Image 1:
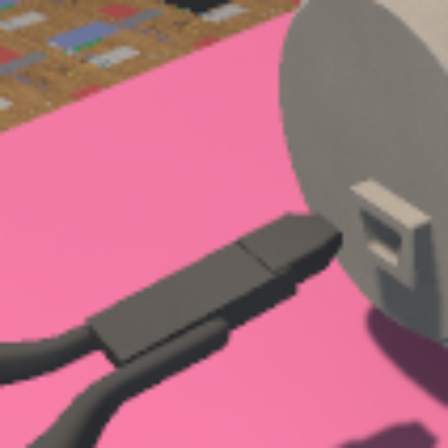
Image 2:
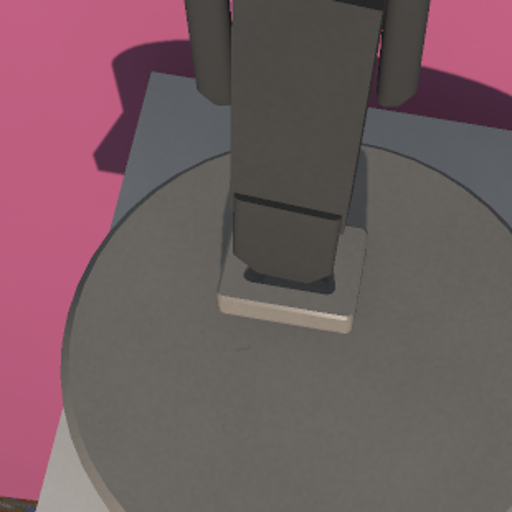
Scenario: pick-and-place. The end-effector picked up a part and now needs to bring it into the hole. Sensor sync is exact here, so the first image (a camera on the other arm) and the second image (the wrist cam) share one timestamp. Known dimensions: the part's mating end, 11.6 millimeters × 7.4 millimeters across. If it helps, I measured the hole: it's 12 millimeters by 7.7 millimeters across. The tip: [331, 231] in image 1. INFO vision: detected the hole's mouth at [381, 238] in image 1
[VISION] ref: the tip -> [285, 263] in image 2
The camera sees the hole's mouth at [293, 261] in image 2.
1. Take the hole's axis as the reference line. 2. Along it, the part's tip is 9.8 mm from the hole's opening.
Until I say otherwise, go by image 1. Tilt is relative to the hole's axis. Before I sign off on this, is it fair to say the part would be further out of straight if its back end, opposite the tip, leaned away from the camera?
Yes
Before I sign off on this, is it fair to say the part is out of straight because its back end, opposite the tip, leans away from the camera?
Yes
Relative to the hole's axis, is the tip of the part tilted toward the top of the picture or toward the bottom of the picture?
up
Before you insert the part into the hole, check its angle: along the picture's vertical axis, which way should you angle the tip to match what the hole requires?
Down
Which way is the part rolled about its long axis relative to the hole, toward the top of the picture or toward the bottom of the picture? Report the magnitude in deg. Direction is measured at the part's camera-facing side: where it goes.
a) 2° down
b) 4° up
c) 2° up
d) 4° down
a
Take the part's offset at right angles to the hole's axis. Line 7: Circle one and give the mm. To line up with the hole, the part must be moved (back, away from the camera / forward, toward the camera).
Back, away from the camera, 3.5 mm
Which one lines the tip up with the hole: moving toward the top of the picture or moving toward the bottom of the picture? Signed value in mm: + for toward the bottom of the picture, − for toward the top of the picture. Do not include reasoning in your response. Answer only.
+4.6
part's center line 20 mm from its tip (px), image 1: [224, 289]
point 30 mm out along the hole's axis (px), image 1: [226, 307]
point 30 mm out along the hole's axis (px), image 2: [295, 113]
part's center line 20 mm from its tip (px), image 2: [297, 141]
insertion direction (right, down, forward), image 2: [-0.03, 0.29, 0.96]
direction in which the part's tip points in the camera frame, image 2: [-0.09, 0.41, 0.91]
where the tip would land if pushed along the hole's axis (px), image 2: [285, 301]
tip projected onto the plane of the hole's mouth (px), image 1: [379, 211]
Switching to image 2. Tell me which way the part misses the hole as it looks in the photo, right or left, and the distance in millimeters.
Left, 0.9 millimeters
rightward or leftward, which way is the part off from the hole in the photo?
leftward
